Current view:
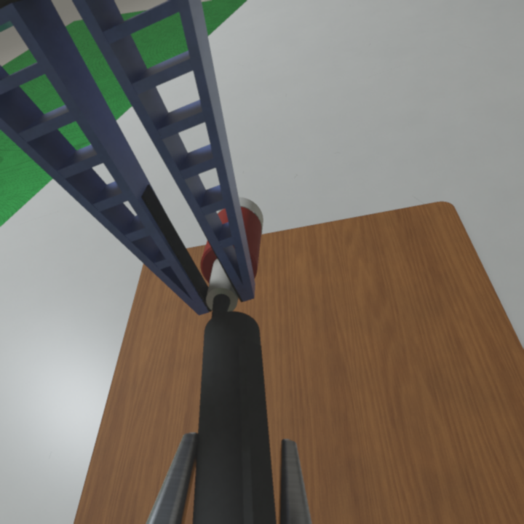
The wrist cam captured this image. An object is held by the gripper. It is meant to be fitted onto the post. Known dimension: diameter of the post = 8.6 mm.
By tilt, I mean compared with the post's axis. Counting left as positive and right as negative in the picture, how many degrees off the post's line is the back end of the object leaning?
-7°
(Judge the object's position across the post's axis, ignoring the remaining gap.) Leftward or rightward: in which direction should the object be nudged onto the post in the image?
Leftward
